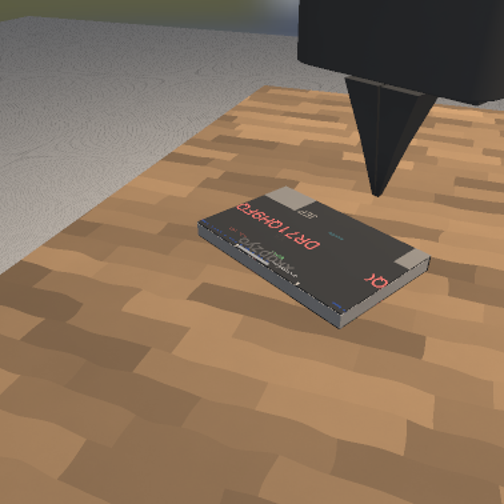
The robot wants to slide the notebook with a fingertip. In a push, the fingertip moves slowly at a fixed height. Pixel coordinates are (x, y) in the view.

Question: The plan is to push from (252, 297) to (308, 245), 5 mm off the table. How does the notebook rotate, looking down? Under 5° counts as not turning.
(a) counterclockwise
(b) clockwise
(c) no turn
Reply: c
